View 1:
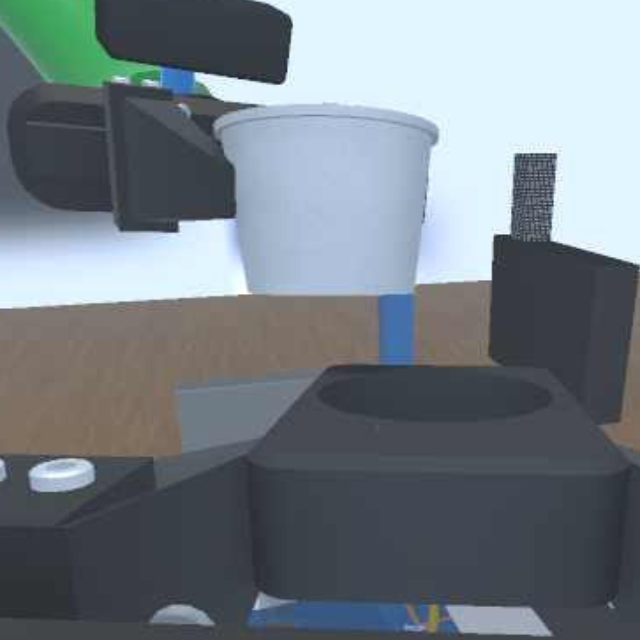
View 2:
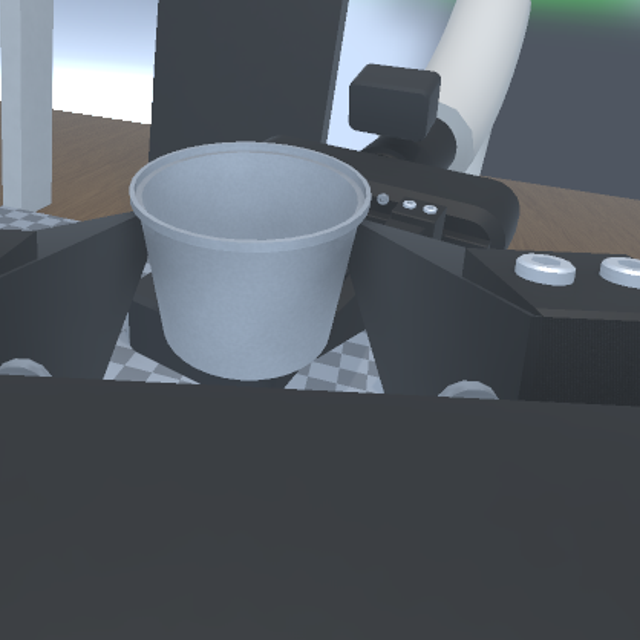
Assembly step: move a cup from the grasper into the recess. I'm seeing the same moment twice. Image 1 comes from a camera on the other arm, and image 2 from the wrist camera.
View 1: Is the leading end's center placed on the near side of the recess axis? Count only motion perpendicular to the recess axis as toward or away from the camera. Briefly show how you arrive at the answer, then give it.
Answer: View 1: leading end at (332,292), recess at (434,392)
View 2: leading end at (246,320), recess at (243,274)
Let g be the gap along the axis, d the offset away from view 1's camera, and s the offset to the right in view 1
s ≈ -22.0 mm
In view 1 it looks 24.1 mm out along the axis: 0.98 g + 0.21 d + 0.02 s = 24.1
In view 2 it looks -11.3 mm out along the axis: 0.86 g - 0.46 d + 0.23 s = -11.3
Solving: g = 15.8 mm, d = 43.1 mm
=> No

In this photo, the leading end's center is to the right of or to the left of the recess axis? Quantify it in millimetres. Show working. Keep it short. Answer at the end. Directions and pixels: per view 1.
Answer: Leading end at (332,292), recess at (434,392)
Gap along the axis ≈ 15.8 mm
Pushed straight in, it lands at (333,356)
Its miss has a component of 99.1 px left
Scale that way ≈ 4.49 px/mm
Offset = 99.1 / 4.49 = 22.1 mm
=> Left, 22.1 mm

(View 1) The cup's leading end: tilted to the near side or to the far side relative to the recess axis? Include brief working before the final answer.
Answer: If it were straight, the cup would be seen about 86° from end-on
It's seen about 88° from end-on
Its rear end leans 88 - 86 = 2° to the far side, so its leading end points to the near side
=> Near side
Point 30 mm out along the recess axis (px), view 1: (437,229)
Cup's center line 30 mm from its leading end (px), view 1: (329,163)
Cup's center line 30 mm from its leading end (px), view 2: (248,212)
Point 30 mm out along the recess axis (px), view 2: (246,191)
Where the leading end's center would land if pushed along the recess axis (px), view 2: (244,372)

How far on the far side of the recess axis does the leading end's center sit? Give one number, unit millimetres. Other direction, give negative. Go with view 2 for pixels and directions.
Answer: -48.1

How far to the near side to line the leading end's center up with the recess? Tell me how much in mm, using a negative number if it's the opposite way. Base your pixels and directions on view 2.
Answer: -48.1
